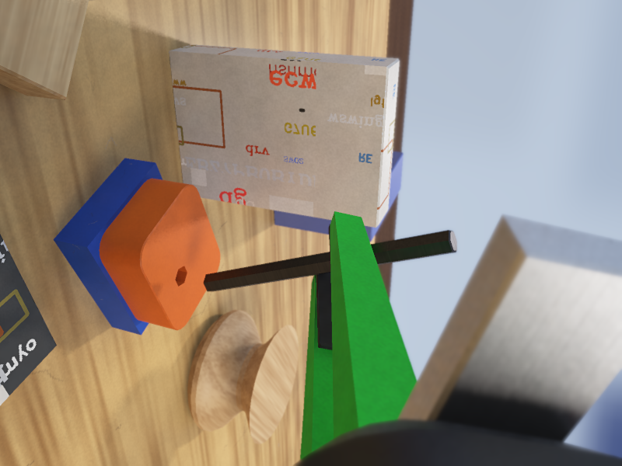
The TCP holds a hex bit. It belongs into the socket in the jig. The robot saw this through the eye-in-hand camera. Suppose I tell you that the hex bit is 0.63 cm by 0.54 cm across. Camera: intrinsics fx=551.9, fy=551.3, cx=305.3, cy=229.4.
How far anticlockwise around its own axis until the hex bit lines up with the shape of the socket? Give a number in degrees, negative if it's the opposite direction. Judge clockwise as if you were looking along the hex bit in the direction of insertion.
20
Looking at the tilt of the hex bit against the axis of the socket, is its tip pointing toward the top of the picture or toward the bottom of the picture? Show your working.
Tip at [209, 283]
50 mm back along its center line: [349, 258]
If it were straight, that would be at [362, 317]
The difference has a component of 52.8 px toward the top of the picture
At about 3.61 px/mm, that's 52.8 / 3.61 = 14.6 mm
Its back end leans asin(14.6 / 50) = 17° that way, so its tip points toward the bottom of the picture
Answer: Down
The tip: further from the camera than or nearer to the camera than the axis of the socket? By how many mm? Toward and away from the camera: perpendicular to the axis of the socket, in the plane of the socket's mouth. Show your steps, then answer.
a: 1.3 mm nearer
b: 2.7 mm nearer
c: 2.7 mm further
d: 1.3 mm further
Tip at [209, 283], socket at [181, 276]
Gap along the axis ≈ 8.6 mm
Pushed straight in, it lands at [185, 277]
Its miss has a component of 4.4 px further from the camera
Scale that way ≈ 1.62 px/mm
Offset = 4.4 / 1.62 = 2.7 mm
Answer: c
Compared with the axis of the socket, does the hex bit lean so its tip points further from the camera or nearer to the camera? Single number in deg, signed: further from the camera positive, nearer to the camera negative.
16
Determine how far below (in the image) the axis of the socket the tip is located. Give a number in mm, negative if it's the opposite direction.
0.2
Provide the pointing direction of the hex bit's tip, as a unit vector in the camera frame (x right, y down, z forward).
[-0.84, 0.18, 0.51]
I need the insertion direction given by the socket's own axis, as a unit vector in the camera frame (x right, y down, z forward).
[-0.93, -0.17, 0.33]
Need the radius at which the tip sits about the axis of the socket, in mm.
2.8 mm
